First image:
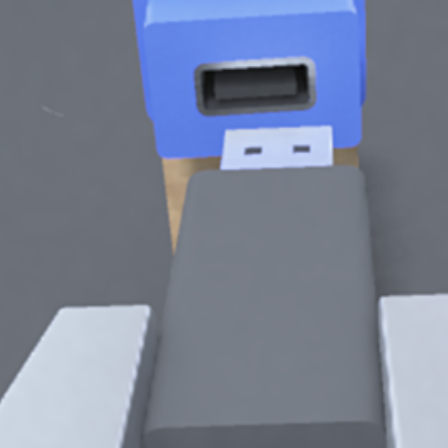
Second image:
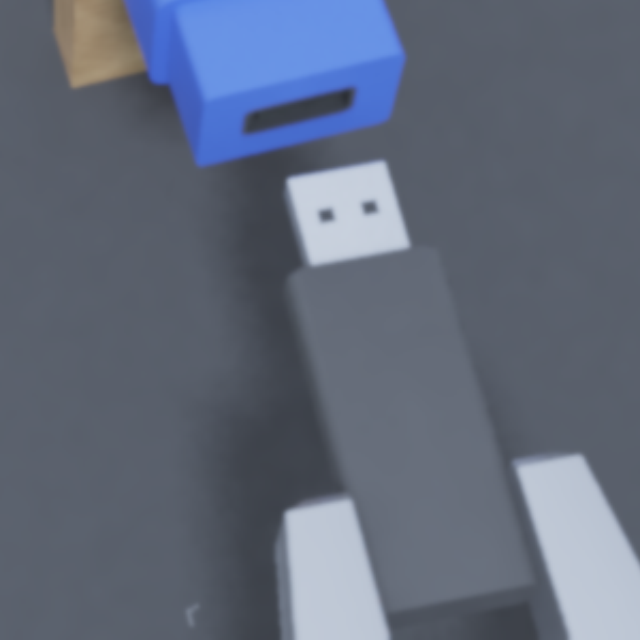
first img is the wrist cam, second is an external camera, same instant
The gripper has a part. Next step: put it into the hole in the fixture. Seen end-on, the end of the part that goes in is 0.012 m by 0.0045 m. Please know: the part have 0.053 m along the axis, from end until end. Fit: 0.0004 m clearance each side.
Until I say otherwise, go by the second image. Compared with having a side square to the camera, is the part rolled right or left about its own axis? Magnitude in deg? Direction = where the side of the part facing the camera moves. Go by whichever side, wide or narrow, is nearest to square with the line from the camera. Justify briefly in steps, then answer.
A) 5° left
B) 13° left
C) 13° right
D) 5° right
Across its tip, its midline runs from (285, 185) to (382, 168)
Square to the camera, that would run from (285, 190) to (382, 163)
So it's rolled about 13° right
So: C

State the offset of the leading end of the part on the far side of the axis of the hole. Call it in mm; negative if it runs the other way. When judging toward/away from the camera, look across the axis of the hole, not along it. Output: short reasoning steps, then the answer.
The second image: tip at (333, 177), hole at (298, 110)
The first image: tip at (279, 145), hole at (255, 86)
Let g be the gap along the axis, d the offset away from the second image's camera, and s the offset to the right in the second image
s ≈ 1.2 mm
In the second image it looks 8.9 mm out along the axis: 0.91 g + 0.42 d = 8.9
In the first image it looks 6.7 mm out along the axis: 0.39 g + 0.89 d - 0.23 s = 6.7
Solving: g = 7.7 mm, d = 4.5 mm
So: +4.5

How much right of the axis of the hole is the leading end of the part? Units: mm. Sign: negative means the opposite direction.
+1.2

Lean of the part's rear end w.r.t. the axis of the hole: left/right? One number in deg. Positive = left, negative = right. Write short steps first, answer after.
Tip at (333, 177)
50 mm back along its center line: (448, 577)
If it were straight, that would be at (478, 569)
The difference has a component of 30.6 px left
At about 9.1 px/mm, that's 30.6 / 9.1 = 3.4 mm
Its rear end leans asin(3.4 / 50) = 4° that way, so its tip points right
So: +4

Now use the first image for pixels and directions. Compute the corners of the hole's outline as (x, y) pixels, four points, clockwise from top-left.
(199, 69), (308, 62), (310, 103), (203, 110)

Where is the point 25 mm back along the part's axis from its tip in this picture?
(274, 261)

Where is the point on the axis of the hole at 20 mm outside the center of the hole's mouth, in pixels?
(260, 162)

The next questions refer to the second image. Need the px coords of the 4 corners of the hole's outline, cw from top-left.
(249, 112), (351, 88), (347, 108), (246, 133)

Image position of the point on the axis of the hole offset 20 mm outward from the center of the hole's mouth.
(352, 257)

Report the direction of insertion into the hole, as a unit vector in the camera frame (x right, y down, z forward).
[-0.26, -0.84, 0.48]

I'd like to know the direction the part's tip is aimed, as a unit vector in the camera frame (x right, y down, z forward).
[-0.20, -0.86, 0.48]

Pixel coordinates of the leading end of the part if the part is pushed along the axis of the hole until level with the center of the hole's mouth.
(313, 122)

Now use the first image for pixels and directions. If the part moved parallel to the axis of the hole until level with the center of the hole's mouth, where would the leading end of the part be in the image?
(276, 117)
